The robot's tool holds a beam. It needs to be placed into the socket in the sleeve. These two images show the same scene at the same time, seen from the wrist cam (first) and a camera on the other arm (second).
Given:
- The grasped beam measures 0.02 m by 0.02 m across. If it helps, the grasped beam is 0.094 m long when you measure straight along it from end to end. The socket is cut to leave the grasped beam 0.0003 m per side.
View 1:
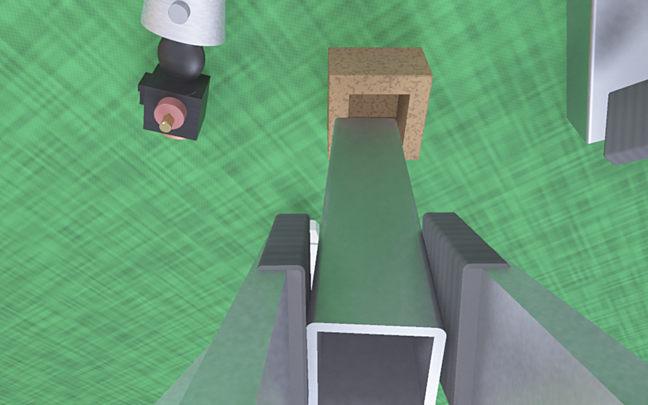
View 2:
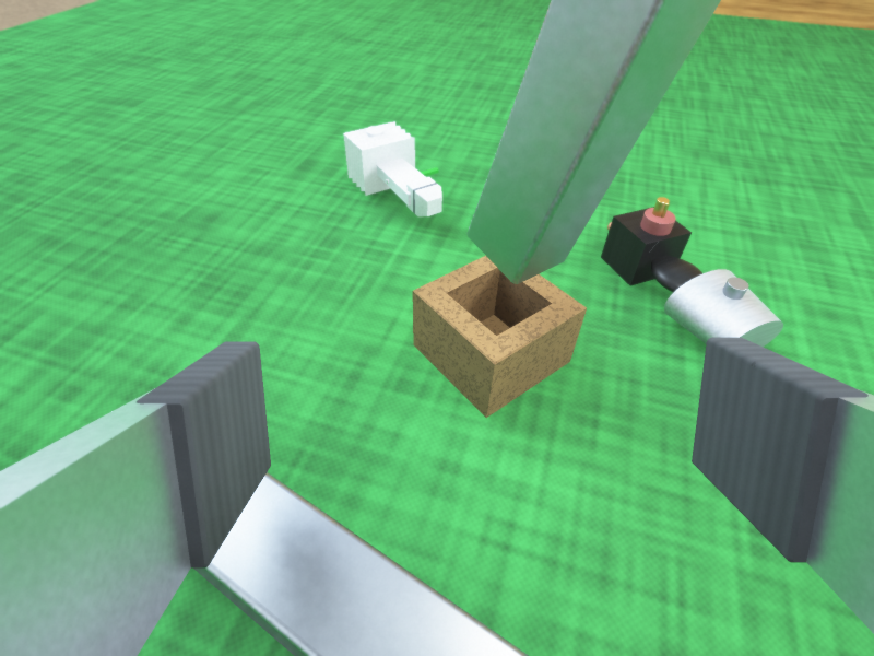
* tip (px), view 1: (364, 147)
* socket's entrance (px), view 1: (377, 120)
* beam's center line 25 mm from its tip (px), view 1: (365, 179)
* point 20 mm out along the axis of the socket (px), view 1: (383, 154)
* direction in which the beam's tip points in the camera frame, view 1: [0.06, -0.47, 0.88]
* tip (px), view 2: (516, 246)
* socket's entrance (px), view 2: (498, 298)
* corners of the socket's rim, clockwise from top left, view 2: (446, 293), (500, 265), (552, 303), (496, 335)
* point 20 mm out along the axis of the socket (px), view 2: (507, 237)
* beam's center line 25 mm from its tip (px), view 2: (554, 167)
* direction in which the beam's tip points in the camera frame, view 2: [-0.22, 0.59, 0.78]
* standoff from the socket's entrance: 14.1 mm
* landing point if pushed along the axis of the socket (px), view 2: (509, 287)
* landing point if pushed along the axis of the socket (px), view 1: (361, 124)
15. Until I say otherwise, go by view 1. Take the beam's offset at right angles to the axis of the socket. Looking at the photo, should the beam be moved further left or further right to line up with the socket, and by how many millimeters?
Further right, 5.7 mm
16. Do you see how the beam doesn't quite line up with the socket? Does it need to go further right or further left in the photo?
It needs to go further right.
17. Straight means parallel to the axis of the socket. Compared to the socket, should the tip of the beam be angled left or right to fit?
Left.
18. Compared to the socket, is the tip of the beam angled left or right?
Right.
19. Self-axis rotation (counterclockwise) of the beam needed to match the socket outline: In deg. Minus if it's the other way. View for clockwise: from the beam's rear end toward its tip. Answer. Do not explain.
-1
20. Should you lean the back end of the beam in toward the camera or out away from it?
away
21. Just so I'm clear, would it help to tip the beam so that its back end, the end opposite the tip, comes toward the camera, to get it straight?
No
